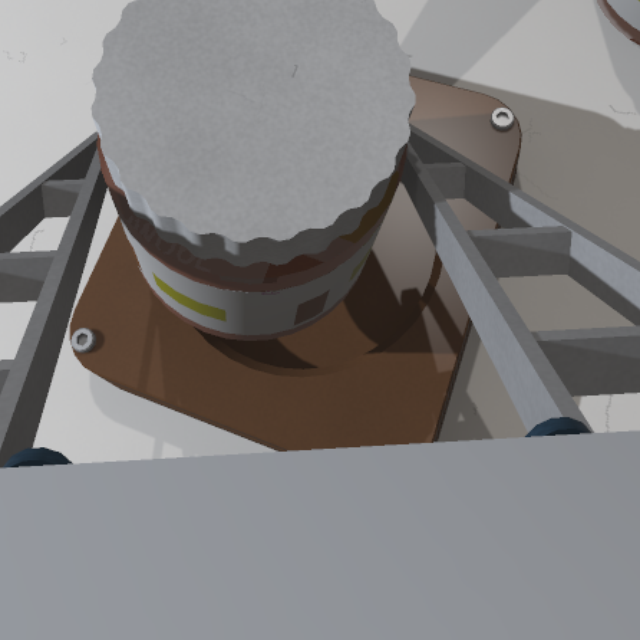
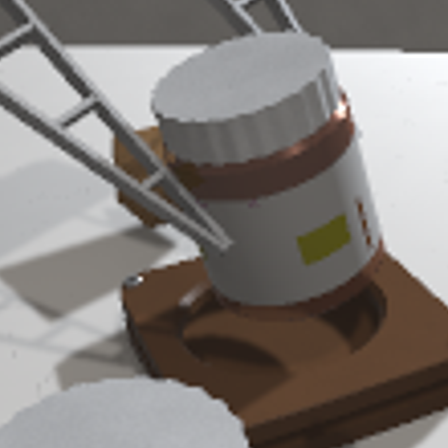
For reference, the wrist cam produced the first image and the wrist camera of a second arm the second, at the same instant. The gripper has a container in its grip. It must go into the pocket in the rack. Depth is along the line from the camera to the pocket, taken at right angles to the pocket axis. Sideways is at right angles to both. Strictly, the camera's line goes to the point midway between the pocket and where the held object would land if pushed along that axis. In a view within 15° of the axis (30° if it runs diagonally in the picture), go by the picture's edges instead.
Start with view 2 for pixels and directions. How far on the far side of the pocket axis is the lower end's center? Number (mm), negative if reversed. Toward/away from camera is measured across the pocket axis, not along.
6.5

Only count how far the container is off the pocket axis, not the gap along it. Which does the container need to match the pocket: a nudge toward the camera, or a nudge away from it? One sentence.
It needs a nudge toward the camera.

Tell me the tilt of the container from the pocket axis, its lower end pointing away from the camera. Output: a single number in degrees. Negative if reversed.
6

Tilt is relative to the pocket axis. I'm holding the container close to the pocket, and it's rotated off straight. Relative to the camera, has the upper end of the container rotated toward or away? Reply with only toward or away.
toward

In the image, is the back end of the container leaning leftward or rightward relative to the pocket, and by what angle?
Leftward, 10°

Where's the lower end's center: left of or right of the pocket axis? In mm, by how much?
Right, 6.9 mm
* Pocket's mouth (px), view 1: (302, 234)
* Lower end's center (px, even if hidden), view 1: (251, 222)
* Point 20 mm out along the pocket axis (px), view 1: (288, 199)
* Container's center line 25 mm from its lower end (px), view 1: (252, 179)
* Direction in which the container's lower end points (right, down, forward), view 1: [-0.02, 0.41, 0.91]
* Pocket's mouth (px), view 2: (279, 311)
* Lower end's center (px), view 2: (299, 268)
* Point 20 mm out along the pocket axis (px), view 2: (272, 249)
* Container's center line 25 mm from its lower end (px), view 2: (277, 196)
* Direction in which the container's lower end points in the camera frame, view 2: [0.23, 0.83, 0.50]
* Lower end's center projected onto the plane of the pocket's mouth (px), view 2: (302, 296)
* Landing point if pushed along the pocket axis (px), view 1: (259, 238)
